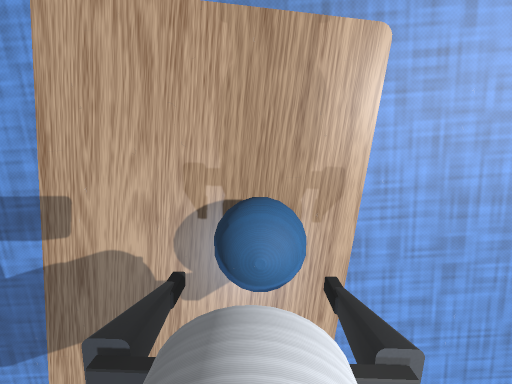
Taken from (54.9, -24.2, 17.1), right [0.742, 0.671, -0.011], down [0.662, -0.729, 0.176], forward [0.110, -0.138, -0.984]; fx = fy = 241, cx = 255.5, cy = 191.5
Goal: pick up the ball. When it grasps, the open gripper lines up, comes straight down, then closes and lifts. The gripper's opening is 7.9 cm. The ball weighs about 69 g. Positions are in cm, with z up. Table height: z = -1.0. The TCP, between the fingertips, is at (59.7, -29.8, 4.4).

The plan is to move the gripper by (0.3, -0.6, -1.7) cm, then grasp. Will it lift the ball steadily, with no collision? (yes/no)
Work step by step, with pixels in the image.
Open fingertips: (190, 273) and (313, 277)
Their height above the table: 3.8 cm
Way in: clear.
The fingers overlap it by 1.8 cm from their tips.
They meet a corner or a slope.
That's too steep for friction to hold.
Answer: no

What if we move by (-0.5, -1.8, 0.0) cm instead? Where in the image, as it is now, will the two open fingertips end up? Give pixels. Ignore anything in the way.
(158, 294) and (294, 298)

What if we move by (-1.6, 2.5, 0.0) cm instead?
(191, 230) and (335, 235)

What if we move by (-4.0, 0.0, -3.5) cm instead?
(156, 216) and (270, 220)

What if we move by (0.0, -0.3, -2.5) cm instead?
(193, 262) and (311, 266)

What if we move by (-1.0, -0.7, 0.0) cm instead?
(163, 275) and (302, 280)
